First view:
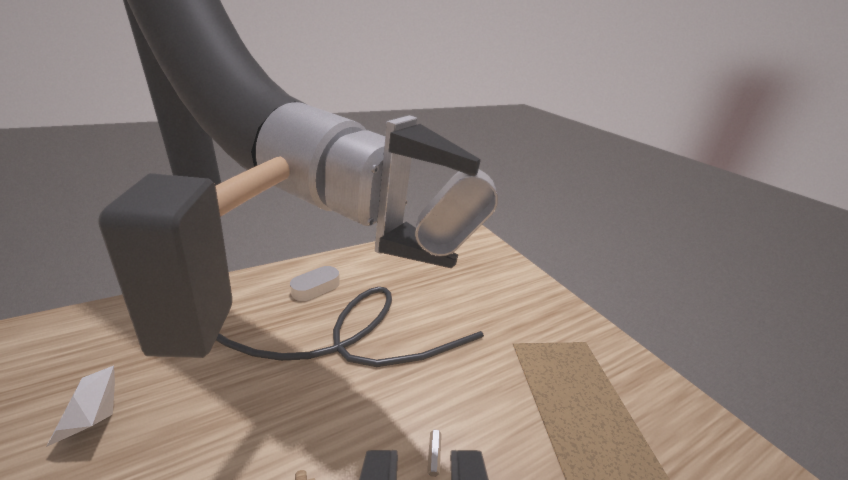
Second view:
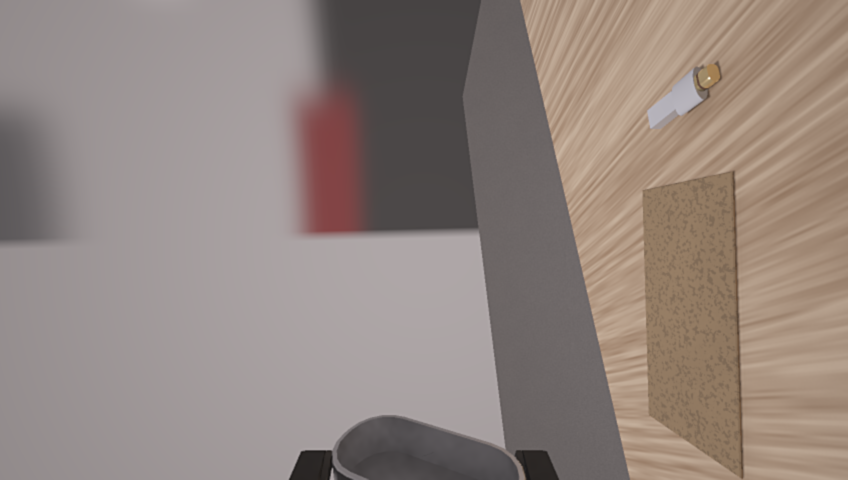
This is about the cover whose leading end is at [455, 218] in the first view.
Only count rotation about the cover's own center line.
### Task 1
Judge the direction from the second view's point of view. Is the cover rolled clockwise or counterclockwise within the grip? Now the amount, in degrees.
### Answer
Clockwise, 30°
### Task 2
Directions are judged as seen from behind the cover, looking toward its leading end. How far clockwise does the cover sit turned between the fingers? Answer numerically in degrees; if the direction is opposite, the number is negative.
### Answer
-30
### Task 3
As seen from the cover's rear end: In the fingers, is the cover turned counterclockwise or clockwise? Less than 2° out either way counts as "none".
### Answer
Counterclockwise
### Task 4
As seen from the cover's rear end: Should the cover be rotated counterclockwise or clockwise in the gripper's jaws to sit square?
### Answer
Clockwise
